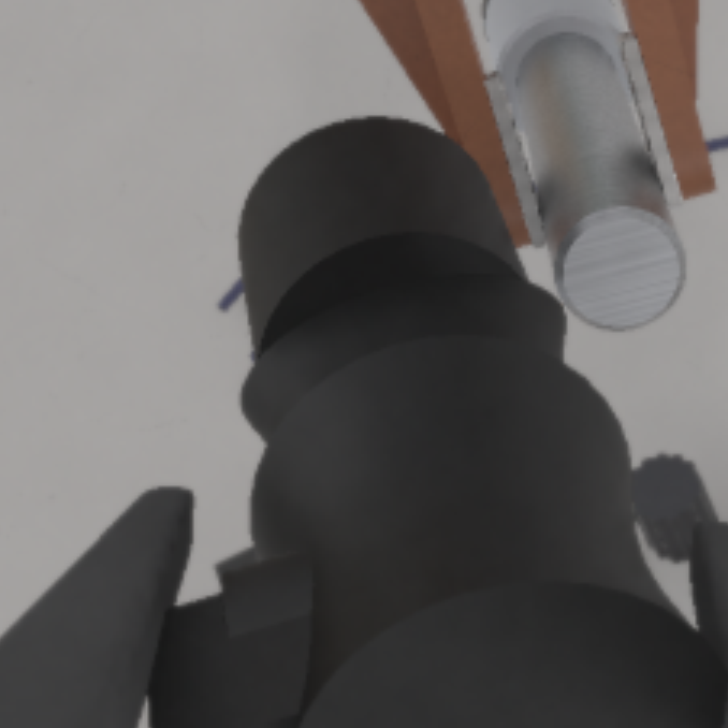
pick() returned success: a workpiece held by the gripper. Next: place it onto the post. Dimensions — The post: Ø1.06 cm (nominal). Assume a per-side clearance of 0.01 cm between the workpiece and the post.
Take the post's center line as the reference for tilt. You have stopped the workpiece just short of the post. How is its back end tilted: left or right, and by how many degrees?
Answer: Right, 7°
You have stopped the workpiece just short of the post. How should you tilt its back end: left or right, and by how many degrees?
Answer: Left, 7°
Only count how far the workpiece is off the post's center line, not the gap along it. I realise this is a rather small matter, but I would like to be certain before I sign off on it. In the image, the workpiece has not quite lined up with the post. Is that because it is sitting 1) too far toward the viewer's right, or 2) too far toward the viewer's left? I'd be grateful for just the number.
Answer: 2
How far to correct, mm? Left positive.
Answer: -19.2 mm
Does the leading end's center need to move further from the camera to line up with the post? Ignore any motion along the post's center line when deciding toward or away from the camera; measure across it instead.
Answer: yes
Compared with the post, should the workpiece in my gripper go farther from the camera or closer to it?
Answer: It should go farther from the camera.
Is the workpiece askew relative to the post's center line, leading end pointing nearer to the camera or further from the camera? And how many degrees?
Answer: 8 degrees nearer
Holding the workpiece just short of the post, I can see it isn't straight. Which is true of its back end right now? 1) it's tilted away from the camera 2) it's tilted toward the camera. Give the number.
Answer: 1
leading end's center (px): x=368, y=234
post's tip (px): x=621, y=272
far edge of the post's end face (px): x=626, y=326
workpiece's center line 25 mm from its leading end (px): x=416, y=405
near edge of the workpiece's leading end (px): x=351, y=116
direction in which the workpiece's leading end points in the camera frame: [-0.15, -0.45, 0.88]
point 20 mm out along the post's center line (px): x=650, y=375
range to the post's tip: 16.3 cm
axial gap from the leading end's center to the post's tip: 2.0 mm
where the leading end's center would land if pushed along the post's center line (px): x=368, y=226
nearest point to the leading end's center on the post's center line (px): x=623, y=282
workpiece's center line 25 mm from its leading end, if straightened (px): x=363, y=364
